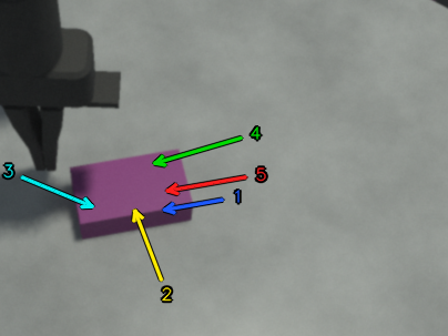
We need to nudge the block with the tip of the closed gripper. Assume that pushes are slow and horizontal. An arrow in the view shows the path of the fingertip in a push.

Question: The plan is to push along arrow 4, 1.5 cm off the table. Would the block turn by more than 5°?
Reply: Yes.
